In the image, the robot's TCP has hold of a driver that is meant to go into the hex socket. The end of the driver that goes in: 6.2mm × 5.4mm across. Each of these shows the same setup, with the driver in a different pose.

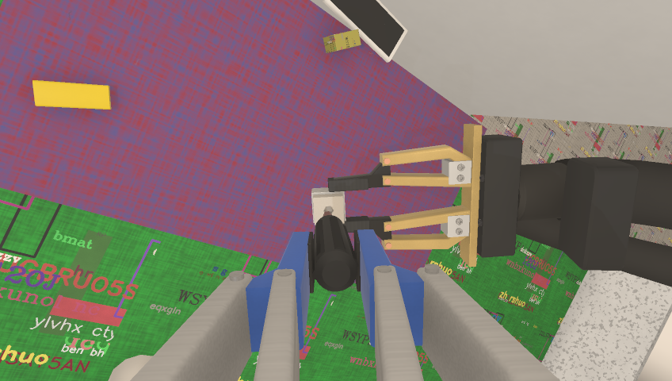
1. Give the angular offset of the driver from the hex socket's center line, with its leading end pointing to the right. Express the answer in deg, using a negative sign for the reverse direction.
-2
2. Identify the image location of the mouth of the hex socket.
(328,210)
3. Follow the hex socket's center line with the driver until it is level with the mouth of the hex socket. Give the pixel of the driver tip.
(327,208)

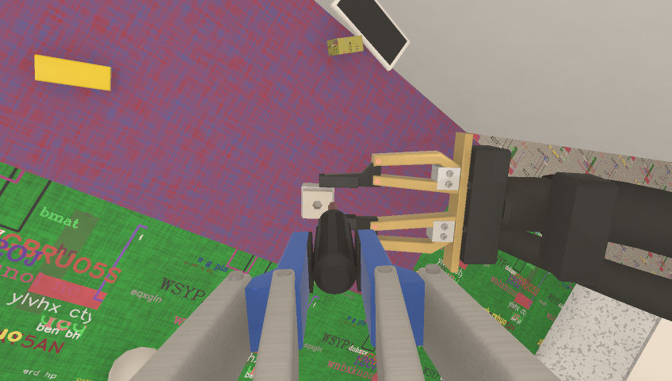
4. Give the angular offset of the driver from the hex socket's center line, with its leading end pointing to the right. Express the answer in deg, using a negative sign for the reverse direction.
0
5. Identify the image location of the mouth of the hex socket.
(317,205)
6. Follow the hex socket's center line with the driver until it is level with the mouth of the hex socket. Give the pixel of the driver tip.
(332,199)

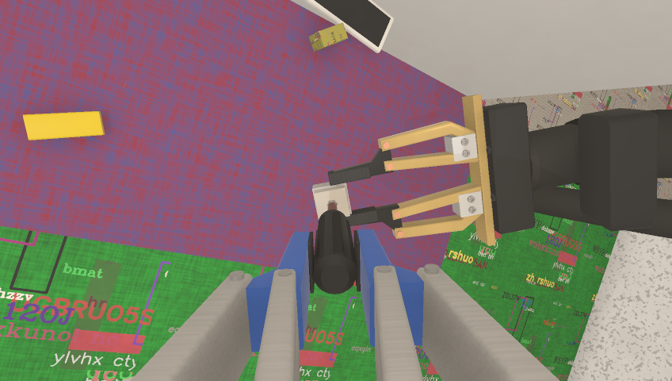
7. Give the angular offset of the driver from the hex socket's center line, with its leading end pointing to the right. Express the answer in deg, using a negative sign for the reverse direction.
0
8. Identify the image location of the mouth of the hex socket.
(332,204)
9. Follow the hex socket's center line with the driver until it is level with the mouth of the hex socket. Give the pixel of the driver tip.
(332,204)

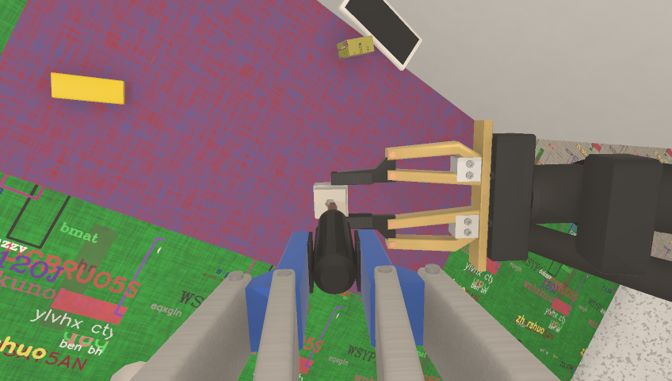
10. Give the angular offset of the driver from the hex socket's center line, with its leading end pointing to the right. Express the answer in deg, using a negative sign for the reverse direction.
-3
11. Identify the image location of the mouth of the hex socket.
(330,204)
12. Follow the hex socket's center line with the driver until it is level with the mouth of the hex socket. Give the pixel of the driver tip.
(332,203)

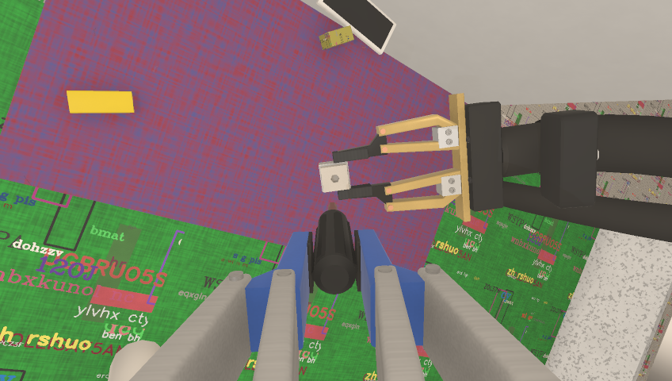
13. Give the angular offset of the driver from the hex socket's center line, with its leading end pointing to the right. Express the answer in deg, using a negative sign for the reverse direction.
0
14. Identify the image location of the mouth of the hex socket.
(335,178)
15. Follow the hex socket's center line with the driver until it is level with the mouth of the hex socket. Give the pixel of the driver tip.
(331,188)

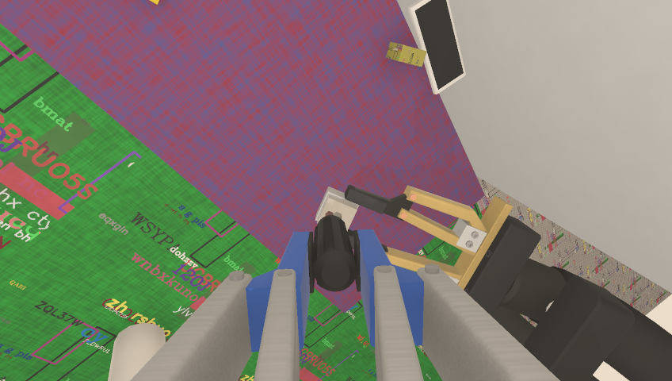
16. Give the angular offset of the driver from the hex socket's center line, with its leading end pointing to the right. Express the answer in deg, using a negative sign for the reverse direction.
-2
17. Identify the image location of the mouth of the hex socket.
(337,216)
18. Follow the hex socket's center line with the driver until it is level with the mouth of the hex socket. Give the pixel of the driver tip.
(329,213)

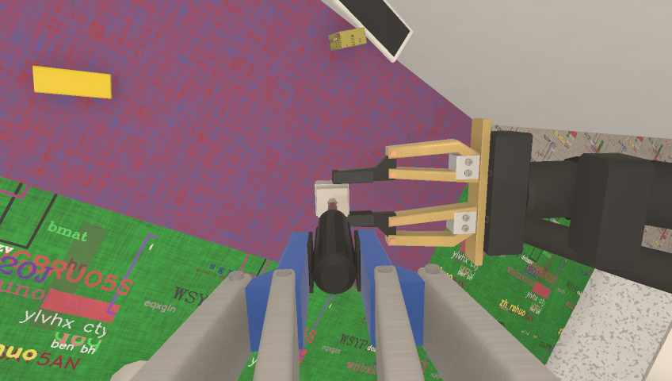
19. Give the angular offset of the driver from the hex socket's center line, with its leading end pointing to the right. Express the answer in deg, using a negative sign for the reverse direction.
0
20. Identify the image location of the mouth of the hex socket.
(332,202)
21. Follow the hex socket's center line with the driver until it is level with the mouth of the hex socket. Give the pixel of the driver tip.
(332,202)

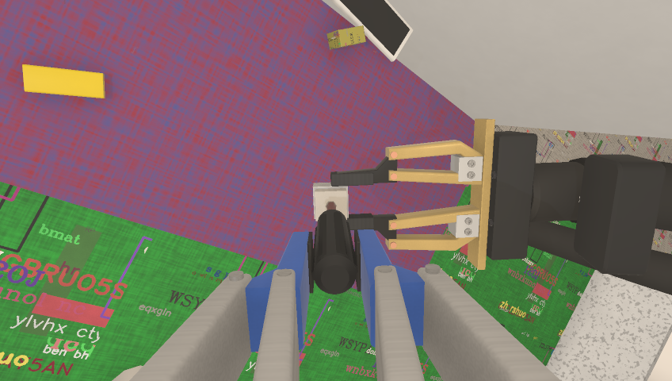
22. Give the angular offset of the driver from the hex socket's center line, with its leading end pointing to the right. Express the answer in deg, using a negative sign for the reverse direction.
0
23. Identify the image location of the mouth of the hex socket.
(331,205)
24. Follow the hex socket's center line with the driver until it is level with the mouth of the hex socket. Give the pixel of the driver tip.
(331,205)
